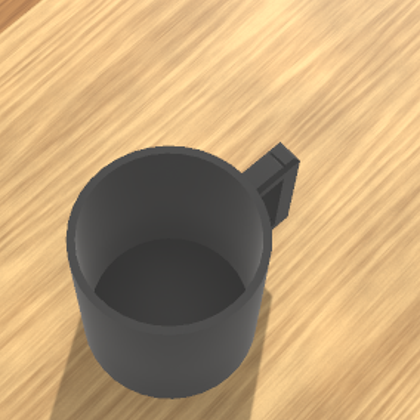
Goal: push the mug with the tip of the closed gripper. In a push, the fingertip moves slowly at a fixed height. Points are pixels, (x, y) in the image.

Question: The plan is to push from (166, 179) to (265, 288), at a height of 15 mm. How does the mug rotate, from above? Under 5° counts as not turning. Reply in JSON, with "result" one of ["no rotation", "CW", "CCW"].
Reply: {"result": "CW"}
